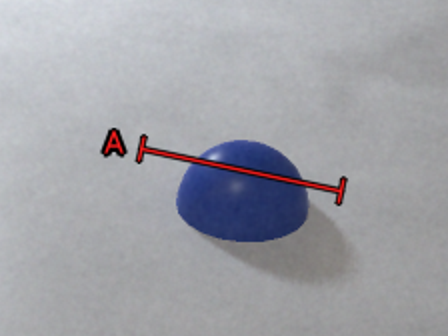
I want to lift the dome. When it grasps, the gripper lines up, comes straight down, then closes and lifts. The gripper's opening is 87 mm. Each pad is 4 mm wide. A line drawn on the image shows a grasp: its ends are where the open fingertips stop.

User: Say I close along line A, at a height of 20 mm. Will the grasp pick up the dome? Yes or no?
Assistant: No
